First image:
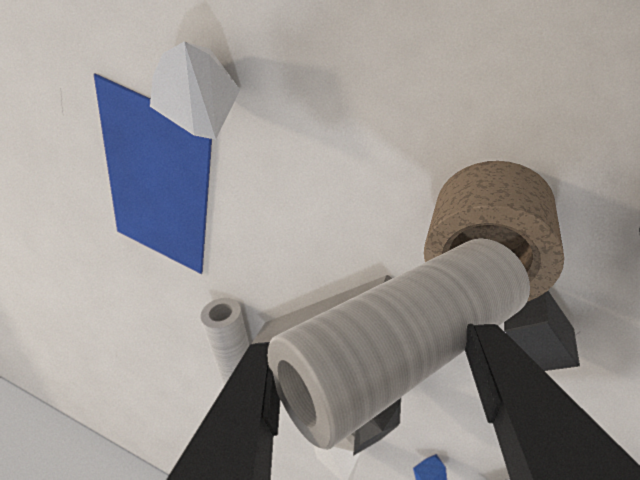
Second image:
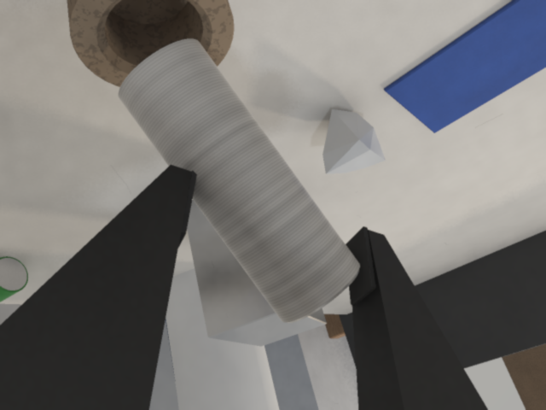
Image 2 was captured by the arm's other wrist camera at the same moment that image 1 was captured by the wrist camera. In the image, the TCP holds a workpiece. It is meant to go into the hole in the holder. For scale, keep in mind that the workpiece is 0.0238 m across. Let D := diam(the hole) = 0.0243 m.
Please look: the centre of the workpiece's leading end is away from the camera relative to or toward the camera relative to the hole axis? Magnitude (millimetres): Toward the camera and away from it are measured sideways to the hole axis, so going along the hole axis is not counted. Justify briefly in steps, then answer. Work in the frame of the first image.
The first image: leading end at (488, 277), hole at (488, 260)
The second image: leading end at (160, 71), hole at (156, 38)
Let g be the gap along the axis, d the offset away from the first image's camera, and s the offset to the right in the first image
s ≈ 0.2 mm
In the first image it looks 4.9 mm out along the axis: 0.63 g + 0.78 d = 4.9
In the second image it looks 7.7 mm out along the axis: 0.67 g - 0.7 d - 0.23 s = 7.7
Solving: g = 9.8 mm, d = -1.7 mm
Answer: 1.7 mm toward
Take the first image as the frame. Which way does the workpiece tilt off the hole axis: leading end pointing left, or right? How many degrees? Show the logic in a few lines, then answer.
Leading end at (488, 277)
50 mm back along its center line: (360, 354)
If it were straight, that would be at (477, 445)
The difference has a component of 124.5 px left
At about 4.95 px/mm, that's 124.5 / 4.95 = 25.2 mm
Its tail end leans asin(25.2 / 50) = 30° that way, so its leading end points right
Answer: 30 degrees right
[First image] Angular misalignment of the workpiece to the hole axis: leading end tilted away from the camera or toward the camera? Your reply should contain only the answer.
Away
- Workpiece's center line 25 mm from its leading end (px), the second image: (220, 154)
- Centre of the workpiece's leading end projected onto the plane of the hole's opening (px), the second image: (154, 43)
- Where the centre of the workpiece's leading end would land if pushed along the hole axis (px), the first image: (489, 256)
